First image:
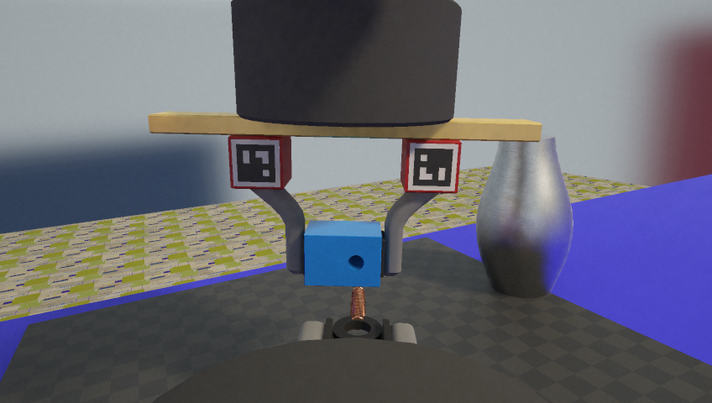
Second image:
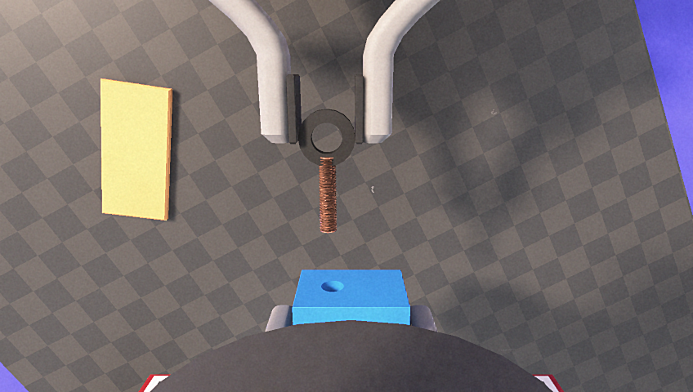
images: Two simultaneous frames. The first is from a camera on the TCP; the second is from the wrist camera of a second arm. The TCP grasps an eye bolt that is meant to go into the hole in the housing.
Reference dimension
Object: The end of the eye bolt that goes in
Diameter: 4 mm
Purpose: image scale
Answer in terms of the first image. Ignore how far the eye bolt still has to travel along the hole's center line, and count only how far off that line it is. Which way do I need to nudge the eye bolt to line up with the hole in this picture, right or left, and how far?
Left, 1.0 mm
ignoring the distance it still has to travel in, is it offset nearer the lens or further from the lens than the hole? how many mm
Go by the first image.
further from the lens, 4.4 mm
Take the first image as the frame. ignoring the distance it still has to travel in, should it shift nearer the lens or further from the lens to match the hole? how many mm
nearer the lens, 4.4 mm
